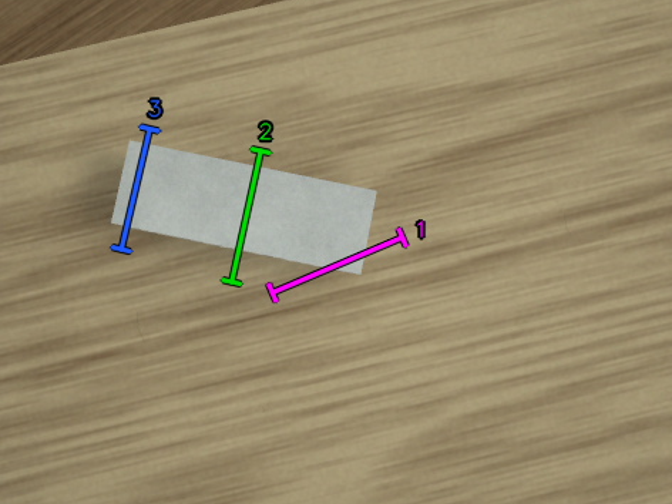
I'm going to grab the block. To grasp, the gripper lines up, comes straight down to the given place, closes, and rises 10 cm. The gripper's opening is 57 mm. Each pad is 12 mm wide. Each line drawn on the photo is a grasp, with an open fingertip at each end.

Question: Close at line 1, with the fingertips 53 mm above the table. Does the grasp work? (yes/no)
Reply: no
